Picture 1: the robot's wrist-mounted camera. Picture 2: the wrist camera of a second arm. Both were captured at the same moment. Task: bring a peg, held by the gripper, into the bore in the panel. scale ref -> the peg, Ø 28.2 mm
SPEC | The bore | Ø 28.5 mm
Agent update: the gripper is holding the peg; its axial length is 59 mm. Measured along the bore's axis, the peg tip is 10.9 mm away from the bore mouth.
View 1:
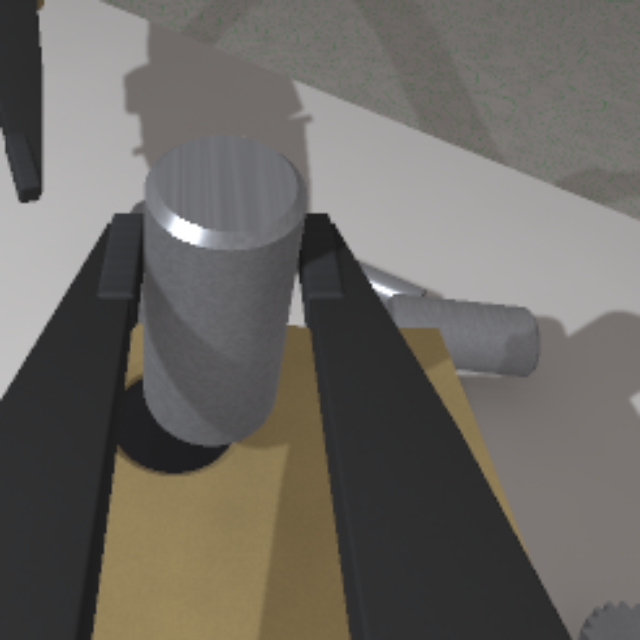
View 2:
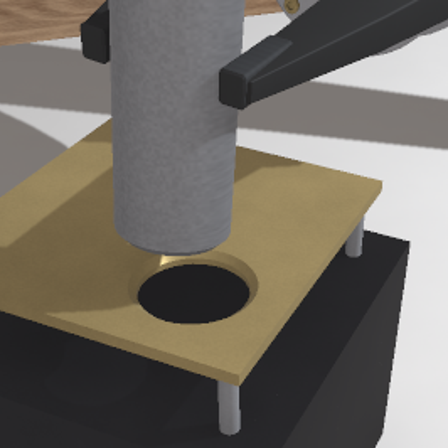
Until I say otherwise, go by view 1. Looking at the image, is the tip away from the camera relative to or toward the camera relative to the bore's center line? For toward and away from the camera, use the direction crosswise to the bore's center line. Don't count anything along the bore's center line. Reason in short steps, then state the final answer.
View 1: tip at (209, 388), bore at (175, 410)
View 2: tip at (172, 233), bore at (193, 284)
Let g be the gap along the axis, d the offset away from view 1's camera, and s the offset to the right in view 1
s ≈ 7.2 mm
In view 1 it looks 4.7 mm out along the axis: 0.64 g + 0.77 d - 0.02 s = 4.7
In view 2 it looks 12.6 mm out along the axis: 0.82 g - 0.47 d + 0.33 s = 12.6
Solving: g = 10.9 mm, d = -2.8 mm
=> toward

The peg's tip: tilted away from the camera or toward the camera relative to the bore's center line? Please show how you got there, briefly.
If it were straight, the peg would be seen about 42° from end-on
It's seen about 34° from end-on
Its back end leans 42 - 34 = 8° toward the camera, so its tip points away from the camera
=> away

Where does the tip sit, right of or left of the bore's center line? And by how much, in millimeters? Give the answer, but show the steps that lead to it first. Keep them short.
Tip at (209, 388), bore at (175, 410)
Gap along the axis ≈ 10.9 mm
Pushed straight in, it lands at (206, 423)
Its miss has a component of 32.6 px right
Scale that way ≈ 4.54 px/mm
Offset = 32.6 / 4.54 = 7.2 mm
=> right, 7.2 mm
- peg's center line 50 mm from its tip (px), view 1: (223, 219)
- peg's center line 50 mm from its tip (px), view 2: (177, 17)
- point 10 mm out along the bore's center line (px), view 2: (191, 250)
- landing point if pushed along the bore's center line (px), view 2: (175, 270)

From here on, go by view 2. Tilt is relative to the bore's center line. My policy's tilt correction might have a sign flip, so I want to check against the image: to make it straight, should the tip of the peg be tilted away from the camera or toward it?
The tip should be tilted away from the camera.

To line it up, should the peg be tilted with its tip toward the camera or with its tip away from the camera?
Tilt it 6° with its tip away from the camera.
